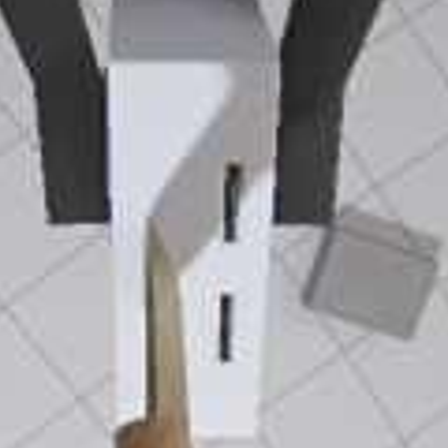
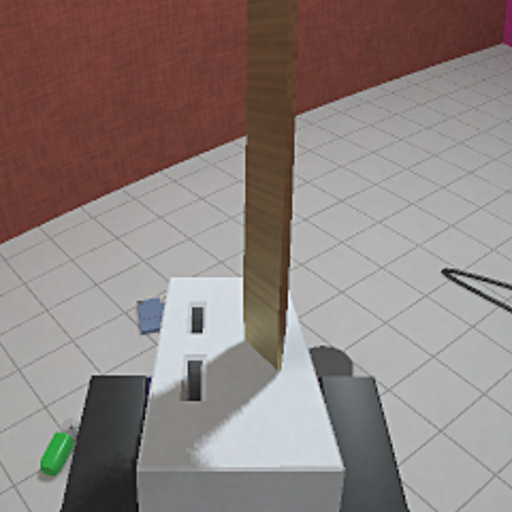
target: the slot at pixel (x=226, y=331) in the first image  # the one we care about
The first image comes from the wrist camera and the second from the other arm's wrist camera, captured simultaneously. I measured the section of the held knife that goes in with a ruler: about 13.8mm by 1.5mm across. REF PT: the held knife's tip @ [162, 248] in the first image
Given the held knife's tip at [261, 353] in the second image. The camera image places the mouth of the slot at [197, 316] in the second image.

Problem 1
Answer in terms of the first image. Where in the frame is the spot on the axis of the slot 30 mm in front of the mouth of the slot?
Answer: [237, 434]
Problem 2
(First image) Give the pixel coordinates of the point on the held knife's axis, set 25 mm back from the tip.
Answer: [165, 326]
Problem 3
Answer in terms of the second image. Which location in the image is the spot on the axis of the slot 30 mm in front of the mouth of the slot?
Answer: [197, 161]
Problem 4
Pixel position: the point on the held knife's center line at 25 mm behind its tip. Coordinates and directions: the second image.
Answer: [267, 209]
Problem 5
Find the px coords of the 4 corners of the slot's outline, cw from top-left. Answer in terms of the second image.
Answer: [192, 303], [203, 303], [202, 331], [190, 331]
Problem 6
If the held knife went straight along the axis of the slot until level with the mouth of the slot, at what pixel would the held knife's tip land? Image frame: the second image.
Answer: [261, 354]
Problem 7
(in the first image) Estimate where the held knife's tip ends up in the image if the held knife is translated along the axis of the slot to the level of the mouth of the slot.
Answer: [162, 247]
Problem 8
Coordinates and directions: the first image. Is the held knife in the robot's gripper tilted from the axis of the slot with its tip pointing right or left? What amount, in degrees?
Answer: 0 degrees
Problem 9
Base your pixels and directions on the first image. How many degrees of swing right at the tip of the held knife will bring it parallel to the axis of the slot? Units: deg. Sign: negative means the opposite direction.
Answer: 0
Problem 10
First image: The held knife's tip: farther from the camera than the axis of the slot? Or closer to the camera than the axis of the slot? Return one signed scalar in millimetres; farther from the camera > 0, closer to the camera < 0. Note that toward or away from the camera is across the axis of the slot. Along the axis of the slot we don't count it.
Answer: -18
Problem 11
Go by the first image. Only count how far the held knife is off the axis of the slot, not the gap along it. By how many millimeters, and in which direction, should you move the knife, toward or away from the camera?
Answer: 18 mm away from the camera
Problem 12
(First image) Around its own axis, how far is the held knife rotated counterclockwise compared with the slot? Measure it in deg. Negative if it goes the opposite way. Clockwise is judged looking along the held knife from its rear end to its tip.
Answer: +21
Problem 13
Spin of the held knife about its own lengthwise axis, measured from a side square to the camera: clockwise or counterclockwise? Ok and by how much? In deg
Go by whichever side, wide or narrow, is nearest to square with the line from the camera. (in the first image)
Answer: 19 degrees counterclockwise
